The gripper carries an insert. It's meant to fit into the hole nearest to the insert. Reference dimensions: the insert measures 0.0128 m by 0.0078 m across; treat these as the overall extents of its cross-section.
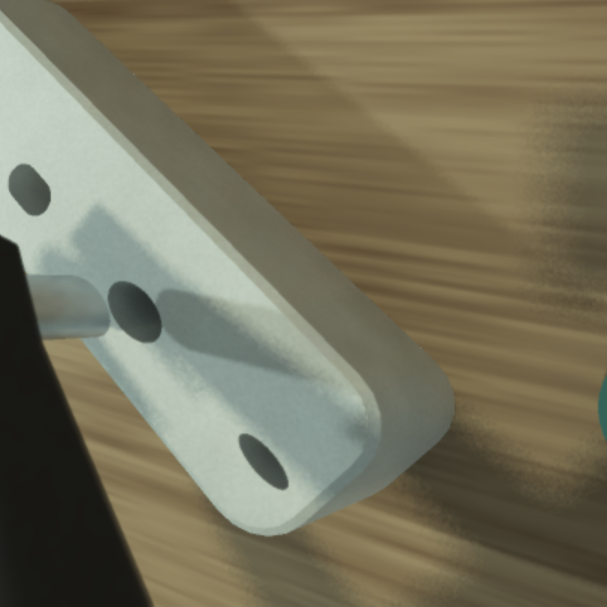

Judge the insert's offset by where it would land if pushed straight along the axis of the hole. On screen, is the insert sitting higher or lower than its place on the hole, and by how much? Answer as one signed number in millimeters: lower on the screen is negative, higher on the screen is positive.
+1.3 mm
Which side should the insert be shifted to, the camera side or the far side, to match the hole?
The camera side, 3.1 mm.
